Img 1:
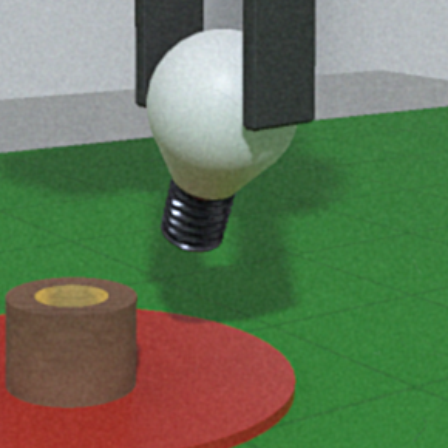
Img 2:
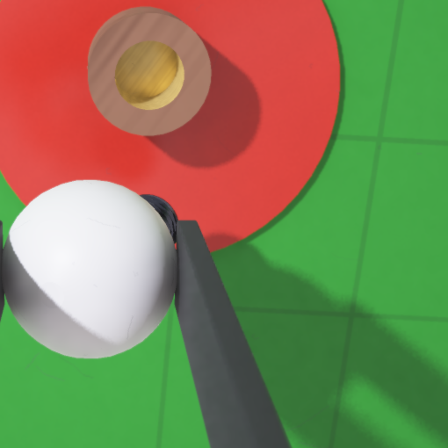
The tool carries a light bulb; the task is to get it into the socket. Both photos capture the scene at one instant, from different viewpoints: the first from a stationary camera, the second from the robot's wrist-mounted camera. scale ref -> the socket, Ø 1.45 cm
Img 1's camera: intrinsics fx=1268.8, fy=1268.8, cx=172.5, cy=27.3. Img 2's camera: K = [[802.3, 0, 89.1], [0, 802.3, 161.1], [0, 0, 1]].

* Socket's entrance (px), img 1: (71, 295)
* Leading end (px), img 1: (191, 233)
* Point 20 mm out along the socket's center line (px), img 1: (72, 195)
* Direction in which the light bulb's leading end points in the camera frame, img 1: [-0.19, 0.88, 0.44]
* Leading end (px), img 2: (149, 225)
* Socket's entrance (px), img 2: (149, 75)
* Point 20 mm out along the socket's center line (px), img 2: (157, 92)
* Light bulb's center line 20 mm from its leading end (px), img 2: (114, 250)
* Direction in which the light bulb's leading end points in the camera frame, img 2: [0.39, -0.16, 0.91]
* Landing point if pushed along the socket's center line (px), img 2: (146, 212)
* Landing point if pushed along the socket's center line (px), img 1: (190, 271)
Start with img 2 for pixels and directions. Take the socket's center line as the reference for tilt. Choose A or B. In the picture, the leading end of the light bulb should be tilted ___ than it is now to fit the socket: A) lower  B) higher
B
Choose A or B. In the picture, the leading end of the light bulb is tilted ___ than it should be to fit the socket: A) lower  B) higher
A
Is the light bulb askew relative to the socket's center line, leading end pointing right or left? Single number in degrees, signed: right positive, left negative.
23
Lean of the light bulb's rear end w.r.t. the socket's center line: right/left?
Left
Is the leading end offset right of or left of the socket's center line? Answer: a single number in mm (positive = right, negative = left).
-0.1
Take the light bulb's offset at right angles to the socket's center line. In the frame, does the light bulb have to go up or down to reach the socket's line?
It has to go up in the frame.
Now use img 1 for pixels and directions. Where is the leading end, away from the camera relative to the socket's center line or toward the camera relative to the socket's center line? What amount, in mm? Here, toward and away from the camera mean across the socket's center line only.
Away, 18.0 mm
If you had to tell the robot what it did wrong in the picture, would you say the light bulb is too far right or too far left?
I'd say it's too far right.
